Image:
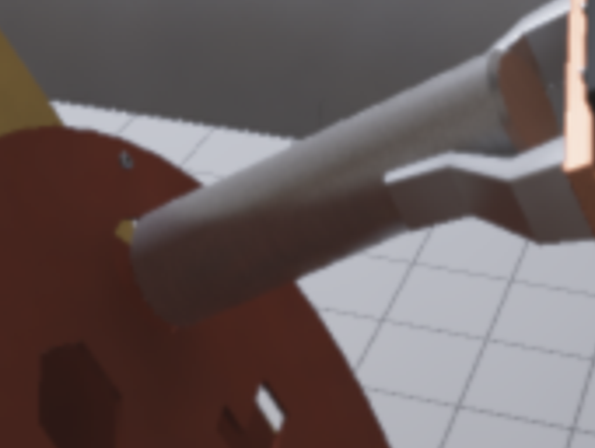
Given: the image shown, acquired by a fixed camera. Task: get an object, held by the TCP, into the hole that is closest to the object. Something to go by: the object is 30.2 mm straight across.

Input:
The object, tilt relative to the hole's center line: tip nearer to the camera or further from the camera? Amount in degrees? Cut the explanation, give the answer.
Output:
Further, 7°
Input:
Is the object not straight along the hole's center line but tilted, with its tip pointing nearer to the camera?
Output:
No
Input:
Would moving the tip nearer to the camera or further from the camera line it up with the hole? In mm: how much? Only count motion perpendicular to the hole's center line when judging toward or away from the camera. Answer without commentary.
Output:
Further, 2.6 mm
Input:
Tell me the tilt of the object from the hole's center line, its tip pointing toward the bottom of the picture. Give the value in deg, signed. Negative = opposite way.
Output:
-1
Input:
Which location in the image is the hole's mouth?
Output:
[151, 273]
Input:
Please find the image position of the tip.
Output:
[166, 271]
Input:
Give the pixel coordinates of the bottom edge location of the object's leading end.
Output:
[186, 320]
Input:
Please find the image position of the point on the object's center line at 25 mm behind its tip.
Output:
[242, 236]
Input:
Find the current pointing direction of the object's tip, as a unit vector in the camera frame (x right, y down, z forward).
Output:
[-0.82, 0.44, 0.36]
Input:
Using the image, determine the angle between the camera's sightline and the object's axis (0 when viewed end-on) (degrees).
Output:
54°
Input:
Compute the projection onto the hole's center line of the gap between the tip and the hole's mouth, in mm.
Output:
5.5 mm
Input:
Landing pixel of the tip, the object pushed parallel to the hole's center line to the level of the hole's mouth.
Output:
[148, 279]
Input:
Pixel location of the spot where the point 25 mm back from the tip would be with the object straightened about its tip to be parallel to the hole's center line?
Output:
[247, 232]
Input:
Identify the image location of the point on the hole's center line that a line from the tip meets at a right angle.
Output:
[168, 264]
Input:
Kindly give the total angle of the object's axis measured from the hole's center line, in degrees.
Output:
7°
